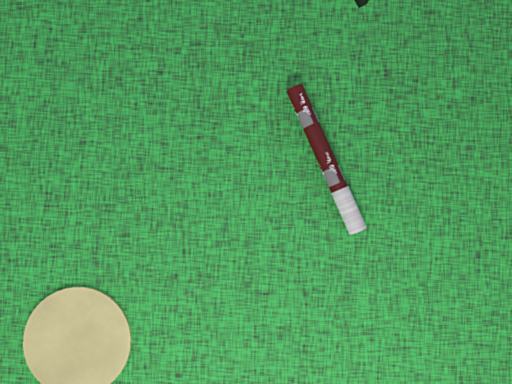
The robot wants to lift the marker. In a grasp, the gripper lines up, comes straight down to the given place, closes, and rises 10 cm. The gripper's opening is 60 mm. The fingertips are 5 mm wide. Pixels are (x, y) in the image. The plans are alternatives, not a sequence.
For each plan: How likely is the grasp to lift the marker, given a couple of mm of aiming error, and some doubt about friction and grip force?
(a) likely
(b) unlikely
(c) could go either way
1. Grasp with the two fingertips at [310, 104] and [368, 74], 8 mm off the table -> b
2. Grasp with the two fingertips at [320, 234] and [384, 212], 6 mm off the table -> a
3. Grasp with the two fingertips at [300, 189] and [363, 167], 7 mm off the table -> a
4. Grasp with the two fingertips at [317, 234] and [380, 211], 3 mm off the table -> a
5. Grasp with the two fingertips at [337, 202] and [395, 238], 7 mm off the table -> b
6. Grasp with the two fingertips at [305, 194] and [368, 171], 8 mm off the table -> a
